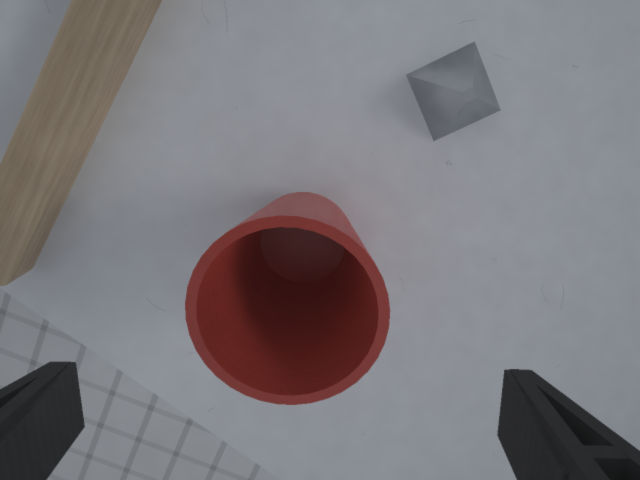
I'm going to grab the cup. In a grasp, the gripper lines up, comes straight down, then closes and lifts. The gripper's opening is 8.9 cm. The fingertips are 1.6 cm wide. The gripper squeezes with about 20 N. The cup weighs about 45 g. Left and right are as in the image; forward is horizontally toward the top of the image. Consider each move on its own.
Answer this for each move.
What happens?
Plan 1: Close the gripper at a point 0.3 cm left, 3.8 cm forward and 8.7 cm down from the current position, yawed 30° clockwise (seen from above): A finger catches its edge, and pushes it aside.
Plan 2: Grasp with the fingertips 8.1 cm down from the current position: It's held firmly, and lifts cleanly.
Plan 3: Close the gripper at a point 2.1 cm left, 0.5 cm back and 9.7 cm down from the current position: A finger hits the cup on the way in.
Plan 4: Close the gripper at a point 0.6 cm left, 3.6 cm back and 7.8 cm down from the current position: It slips out as the fingers close.
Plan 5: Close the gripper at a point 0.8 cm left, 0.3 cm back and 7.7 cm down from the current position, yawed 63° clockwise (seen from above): It's held firmly, and lifts cleanly.
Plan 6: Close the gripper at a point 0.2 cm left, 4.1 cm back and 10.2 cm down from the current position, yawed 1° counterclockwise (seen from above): It slips out as the fingers close.
